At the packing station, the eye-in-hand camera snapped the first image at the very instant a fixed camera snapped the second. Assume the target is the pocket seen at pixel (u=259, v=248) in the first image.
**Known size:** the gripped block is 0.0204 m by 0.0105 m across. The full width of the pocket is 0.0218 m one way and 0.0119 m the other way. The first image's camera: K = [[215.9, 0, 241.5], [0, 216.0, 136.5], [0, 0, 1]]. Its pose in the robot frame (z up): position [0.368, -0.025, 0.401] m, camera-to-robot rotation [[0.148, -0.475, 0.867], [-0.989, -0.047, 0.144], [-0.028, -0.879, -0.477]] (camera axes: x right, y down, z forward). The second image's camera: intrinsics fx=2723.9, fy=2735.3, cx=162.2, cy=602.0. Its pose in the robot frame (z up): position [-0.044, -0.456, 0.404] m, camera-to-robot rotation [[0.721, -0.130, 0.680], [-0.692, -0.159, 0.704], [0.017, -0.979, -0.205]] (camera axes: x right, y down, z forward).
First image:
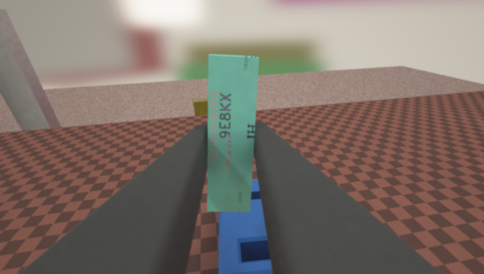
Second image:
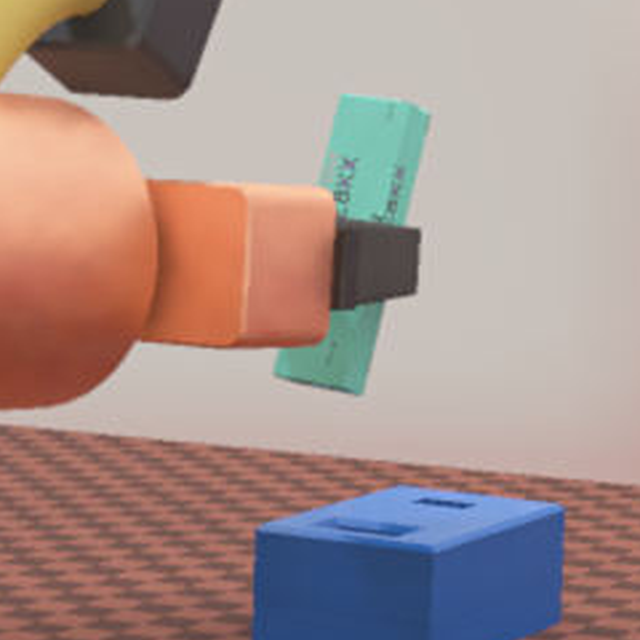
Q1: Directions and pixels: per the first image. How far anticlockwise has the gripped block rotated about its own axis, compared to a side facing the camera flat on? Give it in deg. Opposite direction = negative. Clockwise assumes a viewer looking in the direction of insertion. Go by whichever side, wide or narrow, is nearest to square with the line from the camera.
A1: -1

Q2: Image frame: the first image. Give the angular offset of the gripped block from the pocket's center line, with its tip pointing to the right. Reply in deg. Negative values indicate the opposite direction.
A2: -4

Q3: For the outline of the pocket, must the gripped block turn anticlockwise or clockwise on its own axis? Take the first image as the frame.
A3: Anticlockwise

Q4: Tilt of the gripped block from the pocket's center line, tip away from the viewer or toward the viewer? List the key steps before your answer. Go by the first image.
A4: If it were straight, the gripped block would be seen about 44° from end-on
It's seen about 59° from end-on
Its rear end leans 59 - 44 = 15° away from the viewer, so its tip points toward the viewer
Answer: Toward

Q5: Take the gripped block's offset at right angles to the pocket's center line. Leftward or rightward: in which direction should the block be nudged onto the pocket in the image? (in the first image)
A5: Rightward

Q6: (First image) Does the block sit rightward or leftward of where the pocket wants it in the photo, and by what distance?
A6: Leftward, 15.7 mm
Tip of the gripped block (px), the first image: (229, 207)
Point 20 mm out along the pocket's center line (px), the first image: (260, 224)
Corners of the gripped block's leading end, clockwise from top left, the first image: (210, 201), (247, 202), (248, 212), (208, 211)
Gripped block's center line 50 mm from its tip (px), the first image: (232, 106)
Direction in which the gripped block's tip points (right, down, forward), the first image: [-0.04, 0.97, 0.22]
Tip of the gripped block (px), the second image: (317, 386)
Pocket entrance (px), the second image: (366, 526)
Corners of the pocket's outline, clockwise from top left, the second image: (315, 525), (338, 518), (417, 528), (394, 535)
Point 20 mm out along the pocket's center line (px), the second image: (368, 445)
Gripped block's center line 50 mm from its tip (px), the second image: (365, 186)
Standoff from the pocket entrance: 32.8 mm
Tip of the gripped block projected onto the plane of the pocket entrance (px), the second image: (313, 518)
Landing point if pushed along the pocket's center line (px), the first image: (232, 248)

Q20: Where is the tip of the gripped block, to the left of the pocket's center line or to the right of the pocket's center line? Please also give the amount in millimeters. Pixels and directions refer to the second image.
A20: Left, 13.0 mm

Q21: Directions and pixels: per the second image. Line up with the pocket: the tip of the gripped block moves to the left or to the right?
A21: Right
